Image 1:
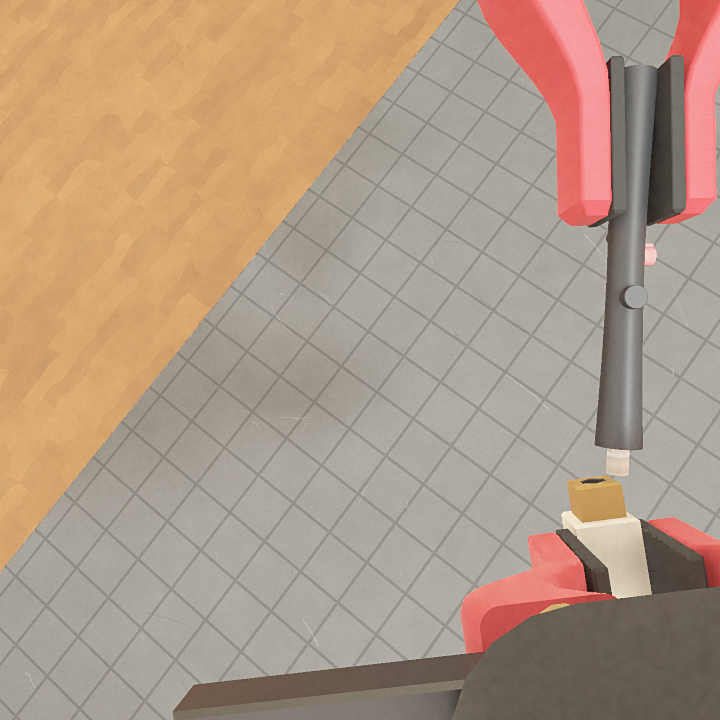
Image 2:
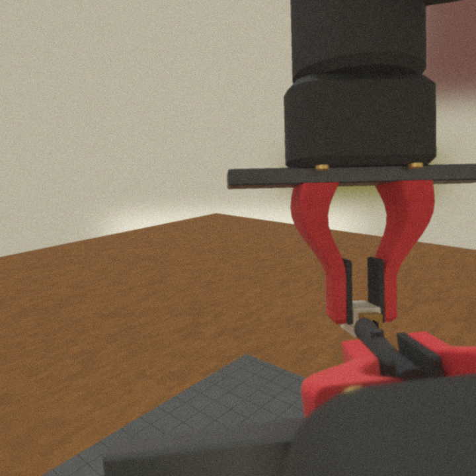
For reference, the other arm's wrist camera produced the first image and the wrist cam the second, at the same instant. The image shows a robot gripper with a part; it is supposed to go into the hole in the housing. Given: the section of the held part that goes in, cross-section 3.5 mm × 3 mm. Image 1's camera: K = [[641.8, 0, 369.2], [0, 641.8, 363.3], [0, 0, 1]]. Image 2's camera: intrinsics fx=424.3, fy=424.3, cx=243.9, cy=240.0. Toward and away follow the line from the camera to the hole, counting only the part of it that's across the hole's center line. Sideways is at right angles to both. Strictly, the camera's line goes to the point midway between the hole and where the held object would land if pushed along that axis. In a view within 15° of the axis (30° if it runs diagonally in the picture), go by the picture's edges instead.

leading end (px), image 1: (617, 474)
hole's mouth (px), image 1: (592, 481)
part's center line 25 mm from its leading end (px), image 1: (623, 323)
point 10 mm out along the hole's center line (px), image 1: (583, 421)
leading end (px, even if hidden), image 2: (362, 327)
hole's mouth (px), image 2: (373, 325)
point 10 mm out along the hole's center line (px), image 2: (384, 332)
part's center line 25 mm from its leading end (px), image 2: (376, 343)
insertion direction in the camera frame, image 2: [-0.07, -0.01, 1.00]
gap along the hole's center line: 0.6 mm
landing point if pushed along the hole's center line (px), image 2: (362, 326)
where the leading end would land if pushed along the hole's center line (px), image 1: (617, 477)

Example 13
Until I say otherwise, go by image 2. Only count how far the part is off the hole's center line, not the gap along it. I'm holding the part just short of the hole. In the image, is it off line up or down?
down

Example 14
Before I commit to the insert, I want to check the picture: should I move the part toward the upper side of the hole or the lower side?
Move it toward the upper side in the picture.

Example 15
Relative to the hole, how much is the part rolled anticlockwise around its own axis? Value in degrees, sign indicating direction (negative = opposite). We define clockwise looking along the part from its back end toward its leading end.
+6

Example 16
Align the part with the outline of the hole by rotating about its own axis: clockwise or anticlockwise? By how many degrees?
6° clockwise

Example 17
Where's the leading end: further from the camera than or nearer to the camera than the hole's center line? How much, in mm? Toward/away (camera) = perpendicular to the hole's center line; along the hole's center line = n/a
3.4 mm nearer

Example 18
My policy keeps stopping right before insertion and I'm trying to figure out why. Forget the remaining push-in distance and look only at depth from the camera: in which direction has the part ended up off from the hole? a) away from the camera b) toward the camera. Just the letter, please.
b

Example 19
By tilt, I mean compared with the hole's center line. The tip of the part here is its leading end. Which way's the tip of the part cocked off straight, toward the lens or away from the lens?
Away

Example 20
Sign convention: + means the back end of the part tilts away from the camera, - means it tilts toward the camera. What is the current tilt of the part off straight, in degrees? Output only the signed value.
-10

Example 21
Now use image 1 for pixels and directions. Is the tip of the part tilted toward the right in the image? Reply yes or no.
no

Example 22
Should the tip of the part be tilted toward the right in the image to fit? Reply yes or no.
yes
